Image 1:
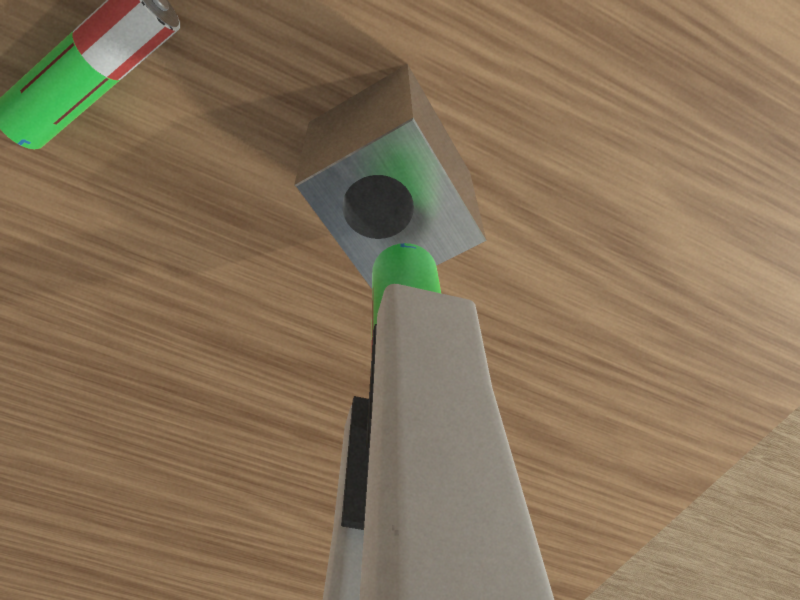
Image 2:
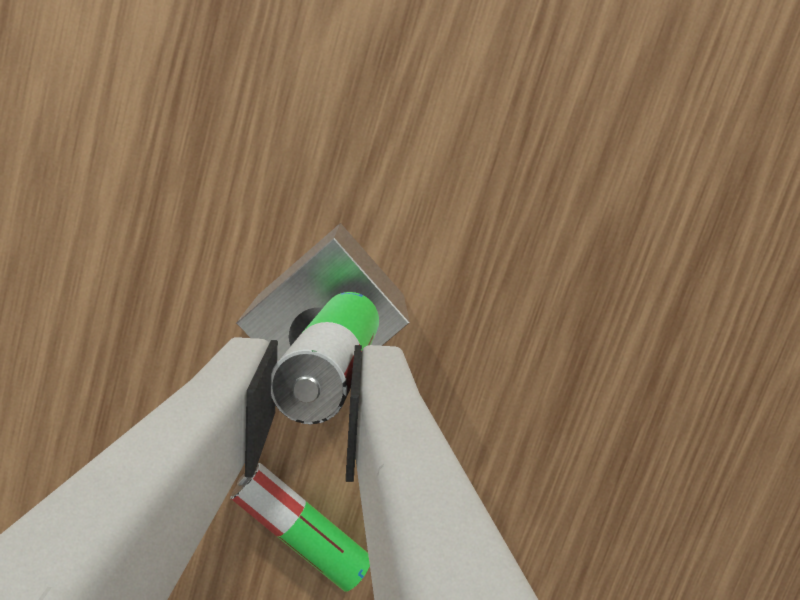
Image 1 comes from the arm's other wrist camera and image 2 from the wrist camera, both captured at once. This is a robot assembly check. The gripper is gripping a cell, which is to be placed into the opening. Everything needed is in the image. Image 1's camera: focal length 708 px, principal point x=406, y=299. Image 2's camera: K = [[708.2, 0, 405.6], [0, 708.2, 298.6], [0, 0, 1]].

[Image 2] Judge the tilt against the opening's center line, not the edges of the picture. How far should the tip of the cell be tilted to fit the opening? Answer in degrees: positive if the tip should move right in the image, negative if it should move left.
-7°
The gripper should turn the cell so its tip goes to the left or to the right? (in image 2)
So the tip goes to the left.
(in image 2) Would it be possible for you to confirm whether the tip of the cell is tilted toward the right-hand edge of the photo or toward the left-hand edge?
It is tilted toward the right-hand edge.
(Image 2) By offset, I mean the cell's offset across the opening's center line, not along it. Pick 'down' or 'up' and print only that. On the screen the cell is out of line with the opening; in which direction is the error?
up
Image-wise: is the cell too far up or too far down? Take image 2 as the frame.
Too far up
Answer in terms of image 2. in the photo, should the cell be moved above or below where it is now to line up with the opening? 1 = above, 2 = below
2
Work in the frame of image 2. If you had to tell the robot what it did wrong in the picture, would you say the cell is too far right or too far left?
I'd say it's too far right.
